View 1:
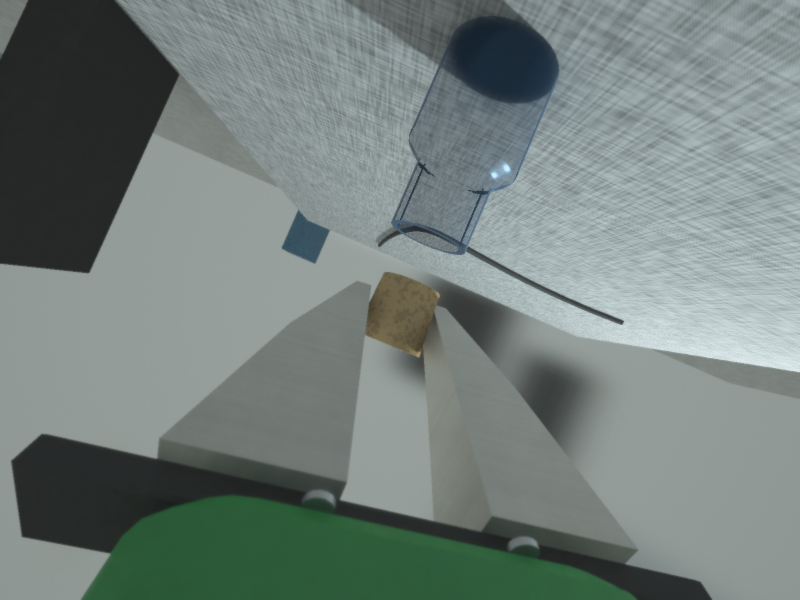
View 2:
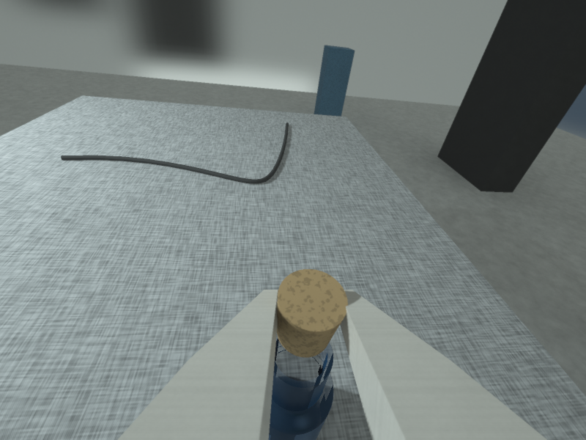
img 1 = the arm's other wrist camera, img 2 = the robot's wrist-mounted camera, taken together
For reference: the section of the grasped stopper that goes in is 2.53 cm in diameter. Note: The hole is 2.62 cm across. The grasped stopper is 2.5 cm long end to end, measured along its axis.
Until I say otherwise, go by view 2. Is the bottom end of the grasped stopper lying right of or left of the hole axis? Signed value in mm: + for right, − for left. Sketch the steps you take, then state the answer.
Leading end at (303, 329), hole at (300, 352)
Gap along the axis ≈ 19.6 mm
Pushed straight in, it lands at (298, 352)
Its miss has a component of 2.6 px left
Scale that way ≈ 2.1 px/mm
Offset = 2.6 / 2.1 = 1.2 mm
Answer: -1.2
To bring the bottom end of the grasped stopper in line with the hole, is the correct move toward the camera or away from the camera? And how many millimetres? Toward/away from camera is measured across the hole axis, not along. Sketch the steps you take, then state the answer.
View 2: leading end at (303, 329), hole at (300, 352)
View 1: leading end at (411, 284), hole at (427, 238)
Let g be the gap along the axis, d the offset away from view 2's camera, and s the offset to the right in view 2
s ≈ -1.2 mm
In view 2 it looks 9.1 mm out along the axis: 0.48 g + 0.88 d + 0.01 s = 9.1
In view 1 it looks 19.2 mm out along the axis: 0.98 g + 0.19 d - 0.08 s = 19.2
Solving: g = 19.6 mm, d = -0.3 mm
Answer: 0.3 mm away
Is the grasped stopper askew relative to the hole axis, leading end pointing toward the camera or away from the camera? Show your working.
Leading end at (303, 329)
20 mm back along its center line: (310, 304)
If it were straight, that would be at (310, 300)
The difference has a component of 3.7 px toward the camera
At about 2.07 px/mm, that's 3.7 / 2.07 = 1.8 mm
Its back end leans asin(1.8 / 20) = 5° that way, so its leading end points away from the camera
Answer: Away
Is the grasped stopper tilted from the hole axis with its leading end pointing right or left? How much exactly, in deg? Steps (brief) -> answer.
Leading end at (303, 329)
20 mm back along its center line: (310, 304)
If it were straight, that would be at (310, 300)
The difference has a component of 1.3 px right
At about 2.56 px/mm, that's 1.3 / 2.56 = 0.5 mm
Its back end leans asin(0.5 / 20) = 1° that way, so its leading end points left
Answer: 1 deg left
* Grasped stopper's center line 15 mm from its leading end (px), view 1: (397, 319)
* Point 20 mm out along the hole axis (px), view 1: (408, 284)
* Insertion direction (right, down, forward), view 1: [0.39, -0.92, 0.03]
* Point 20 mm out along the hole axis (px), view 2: (306, 328)
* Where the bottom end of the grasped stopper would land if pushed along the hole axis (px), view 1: (430, 239)
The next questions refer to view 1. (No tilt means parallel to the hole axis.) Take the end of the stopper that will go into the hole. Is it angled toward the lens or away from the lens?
Away from the lens
